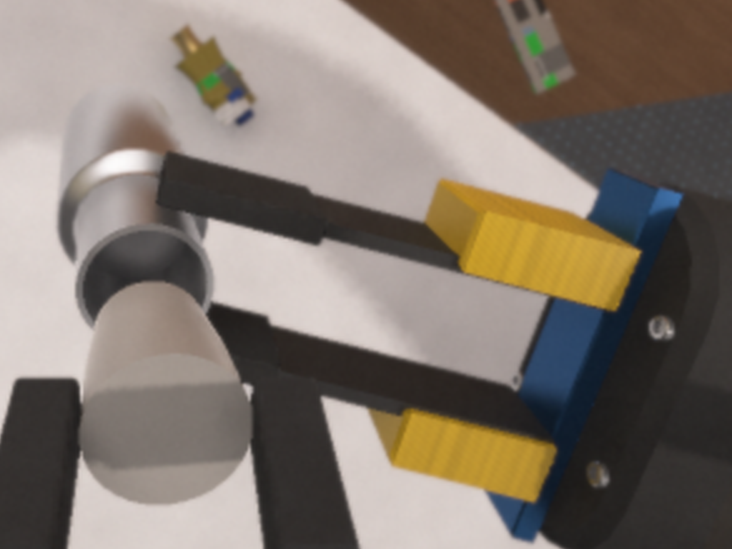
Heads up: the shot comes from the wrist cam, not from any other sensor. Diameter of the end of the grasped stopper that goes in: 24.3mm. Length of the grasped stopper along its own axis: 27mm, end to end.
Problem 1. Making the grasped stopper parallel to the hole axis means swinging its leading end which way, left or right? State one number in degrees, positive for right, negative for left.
0
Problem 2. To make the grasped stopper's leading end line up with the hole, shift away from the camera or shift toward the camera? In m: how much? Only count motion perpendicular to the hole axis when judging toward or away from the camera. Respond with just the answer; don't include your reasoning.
0.0032 m toward
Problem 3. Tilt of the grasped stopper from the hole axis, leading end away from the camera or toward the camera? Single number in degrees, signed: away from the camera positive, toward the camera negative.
1
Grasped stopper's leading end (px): (149, 332)
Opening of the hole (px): (145, 288)
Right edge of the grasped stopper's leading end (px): (204, 321)
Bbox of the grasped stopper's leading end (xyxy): [93, 281, 204, 381]
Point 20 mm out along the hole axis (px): (156, 346)
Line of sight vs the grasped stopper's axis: 32 degrees
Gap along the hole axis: 0.0104 m
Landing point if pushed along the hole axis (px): (144, 303)
